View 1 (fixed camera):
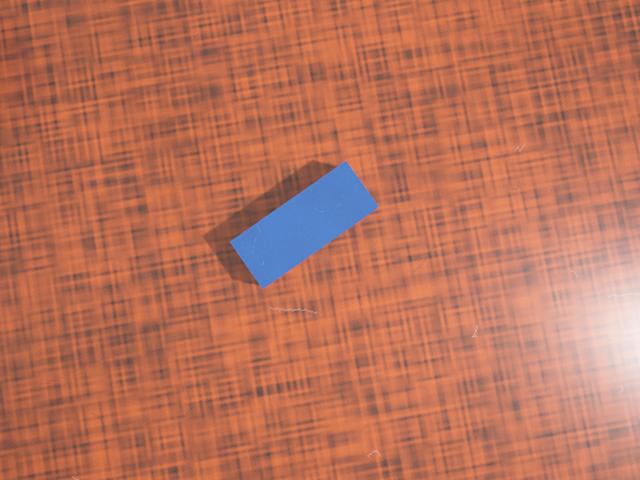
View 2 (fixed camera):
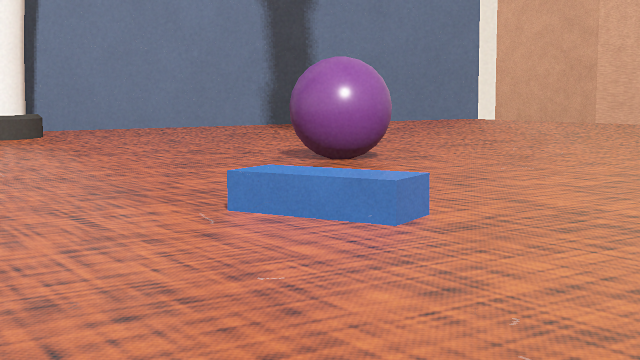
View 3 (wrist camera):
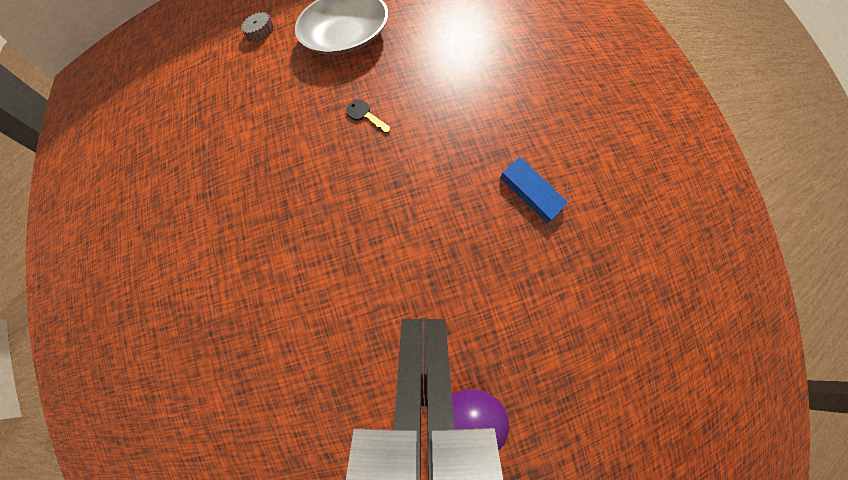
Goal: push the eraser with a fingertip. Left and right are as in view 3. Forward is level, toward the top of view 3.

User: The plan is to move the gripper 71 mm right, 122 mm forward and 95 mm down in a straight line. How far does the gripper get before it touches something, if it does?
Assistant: All the way
